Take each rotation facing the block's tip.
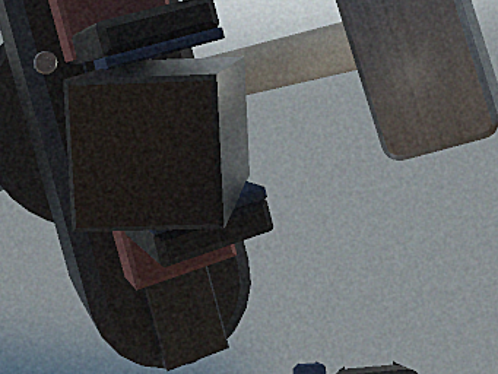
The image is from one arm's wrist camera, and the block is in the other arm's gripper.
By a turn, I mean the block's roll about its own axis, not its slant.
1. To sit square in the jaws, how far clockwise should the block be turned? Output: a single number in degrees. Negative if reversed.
-12.2
